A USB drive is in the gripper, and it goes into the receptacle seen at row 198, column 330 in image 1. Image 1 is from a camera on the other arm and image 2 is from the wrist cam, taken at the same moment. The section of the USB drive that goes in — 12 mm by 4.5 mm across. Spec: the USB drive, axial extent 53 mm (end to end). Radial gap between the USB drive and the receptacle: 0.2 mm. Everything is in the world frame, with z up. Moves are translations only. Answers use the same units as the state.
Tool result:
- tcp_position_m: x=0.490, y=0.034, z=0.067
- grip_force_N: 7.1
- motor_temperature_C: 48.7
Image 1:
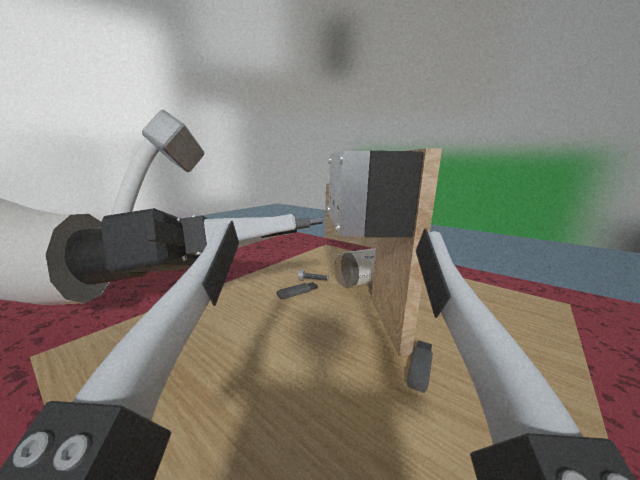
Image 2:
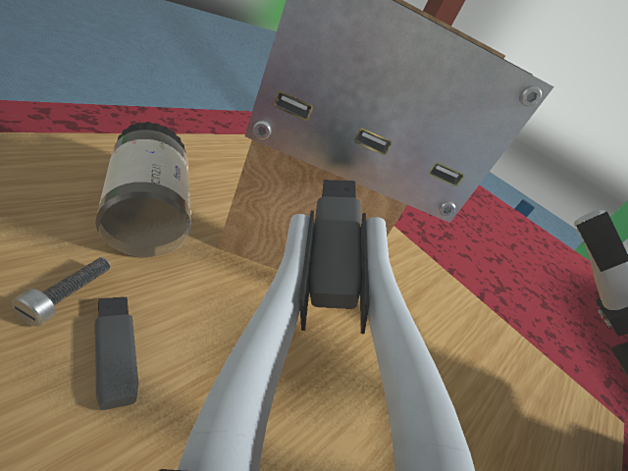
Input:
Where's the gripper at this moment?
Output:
x=0.490, y=0.034, z=0.067
